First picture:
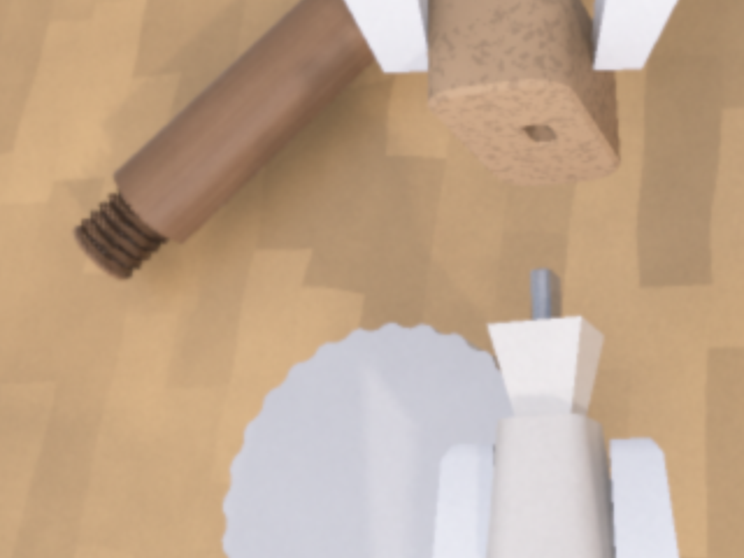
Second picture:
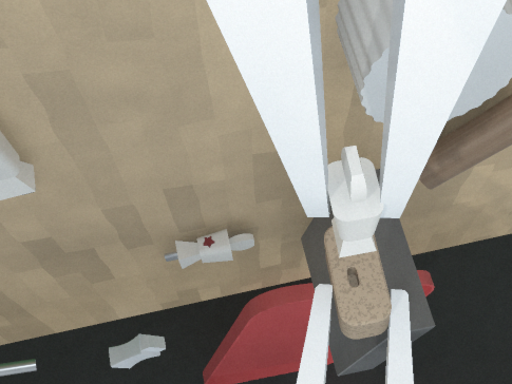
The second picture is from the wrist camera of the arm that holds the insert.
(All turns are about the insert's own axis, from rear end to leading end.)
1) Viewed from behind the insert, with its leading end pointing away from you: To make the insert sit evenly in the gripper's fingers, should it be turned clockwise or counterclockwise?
Clockwise
